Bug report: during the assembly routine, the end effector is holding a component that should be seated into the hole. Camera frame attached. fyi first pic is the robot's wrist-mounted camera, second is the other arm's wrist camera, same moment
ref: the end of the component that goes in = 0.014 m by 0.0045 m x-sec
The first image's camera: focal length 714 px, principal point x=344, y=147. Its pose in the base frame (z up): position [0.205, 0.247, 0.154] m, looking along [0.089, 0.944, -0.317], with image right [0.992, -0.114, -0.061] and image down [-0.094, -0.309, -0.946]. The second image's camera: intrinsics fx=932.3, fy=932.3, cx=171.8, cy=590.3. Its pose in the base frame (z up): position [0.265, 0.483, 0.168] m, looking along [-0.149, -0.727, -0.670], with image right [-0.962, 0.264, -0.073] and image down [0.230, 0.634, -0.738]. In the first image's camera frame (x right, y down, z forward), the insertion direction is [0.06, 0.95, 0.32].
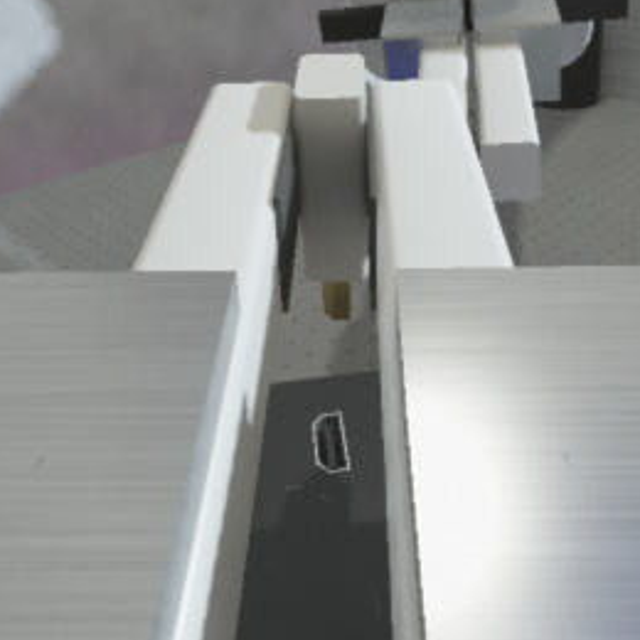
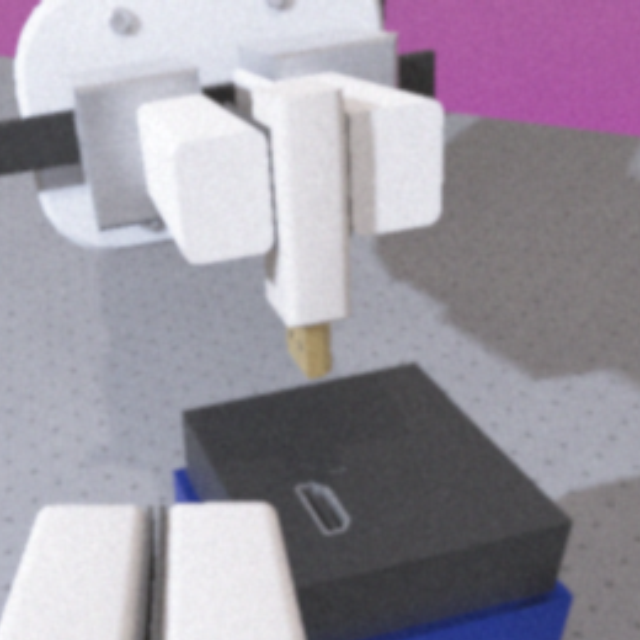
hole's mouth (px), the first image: x=329, y=441
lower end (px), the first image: x=337, y=293
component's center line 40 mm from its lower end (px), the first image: x=330, y=74
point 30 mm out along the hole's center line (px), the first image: x=317, y=297
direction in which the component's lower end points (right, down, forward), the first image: [0.02, 0.89, 0.46]
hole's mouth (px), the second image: x=324, y=507
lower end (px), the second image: x=311, y=363
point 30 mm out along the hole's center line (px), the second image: x=330, y=361
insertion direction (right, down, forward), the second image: [0.07, 0.74, 0.67]
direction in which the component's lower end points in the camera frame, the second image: [0.13, 0.83, 0.55]
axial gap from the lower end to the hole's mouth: 30 mm
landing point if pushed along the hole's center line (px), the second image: x=306, y=511
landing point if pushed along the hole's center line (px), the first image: x=348, y=439
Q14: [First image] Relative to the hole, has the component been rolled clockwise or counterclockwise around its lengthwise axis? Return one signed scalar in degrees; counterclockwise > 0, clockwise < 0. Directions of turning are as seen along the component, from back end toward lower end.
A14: -8
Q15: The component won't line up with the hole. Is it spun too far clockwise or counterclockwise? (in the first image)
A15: It's spun 8° too far clockwise.
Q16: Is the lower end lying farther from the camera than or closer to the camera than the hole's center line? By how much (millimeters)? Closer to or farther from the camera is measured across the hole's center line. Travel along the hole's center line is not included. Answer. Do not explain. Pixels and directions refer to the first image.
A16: 0 mm
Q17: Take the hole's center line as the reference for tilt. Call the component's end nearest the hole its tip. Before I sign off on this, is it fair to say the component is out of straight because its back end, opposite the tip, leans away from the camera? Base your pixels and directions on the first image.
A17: No
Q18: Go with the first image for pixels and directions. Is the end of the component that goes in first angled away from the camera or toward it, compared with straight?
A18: away
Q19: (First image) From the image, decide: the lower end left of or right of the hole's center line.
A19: right
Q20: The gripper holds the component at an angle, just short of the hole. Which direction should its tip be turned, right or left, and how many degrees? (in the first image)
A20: Right, 2 degrees
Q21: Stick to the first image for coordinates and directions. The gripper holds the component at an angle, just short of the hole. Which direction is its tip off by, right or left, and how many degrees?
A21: Left, 2 degrees
